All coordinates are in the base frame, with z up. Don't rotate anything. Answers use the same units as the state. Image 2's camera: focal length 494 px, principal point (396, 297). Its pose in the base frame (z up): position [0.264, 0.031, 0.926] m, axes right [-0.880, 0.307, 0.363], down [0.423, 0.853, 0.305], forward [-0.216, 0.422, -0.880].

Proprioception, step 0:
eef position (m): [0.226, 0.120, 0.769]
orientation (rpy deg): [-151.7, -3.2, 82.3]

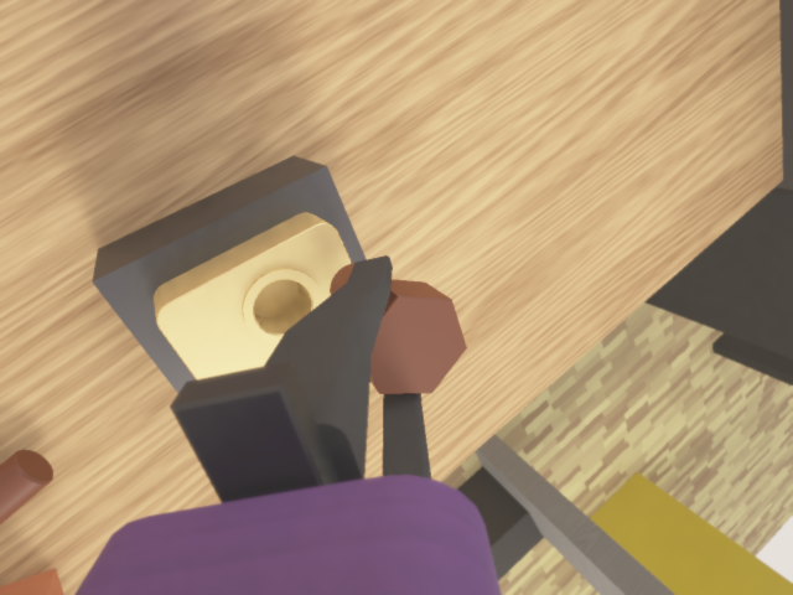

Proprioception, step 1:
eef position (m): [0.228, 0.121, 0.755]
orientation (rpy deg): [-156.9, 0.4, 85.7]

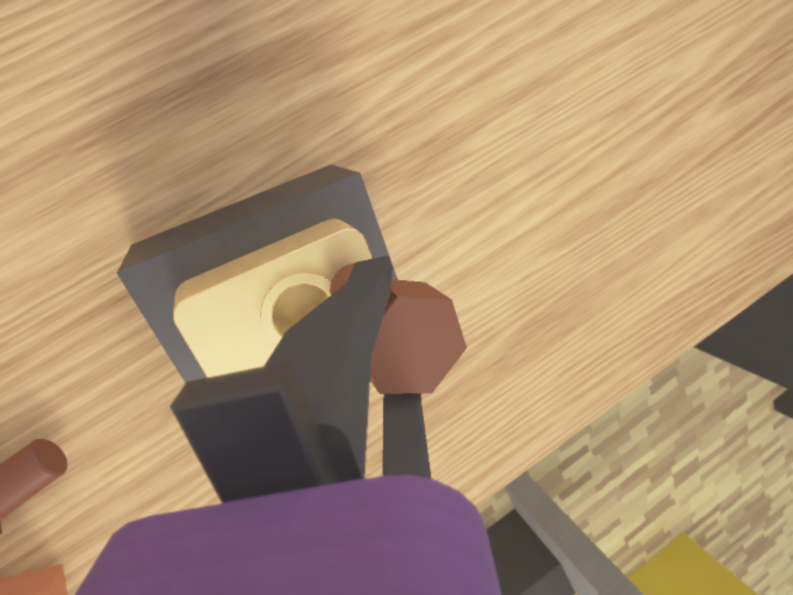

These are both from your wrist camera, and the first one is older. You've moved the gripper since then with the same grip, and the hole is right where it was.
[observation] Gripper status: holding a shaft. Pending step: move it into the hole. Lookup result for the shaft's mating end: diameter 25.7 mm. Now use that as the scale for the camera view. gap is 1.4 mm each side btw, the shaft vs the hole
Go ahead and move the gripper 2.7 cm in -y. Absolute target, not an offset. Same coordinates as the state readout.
[0.228, 0.094, 0.755]
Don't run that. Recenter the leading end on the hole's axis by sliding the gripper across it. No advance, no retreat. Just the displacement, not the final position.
[0.027, 0.001, 0.000]
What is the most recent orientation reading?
[-156.9, 0.4, 85.7]
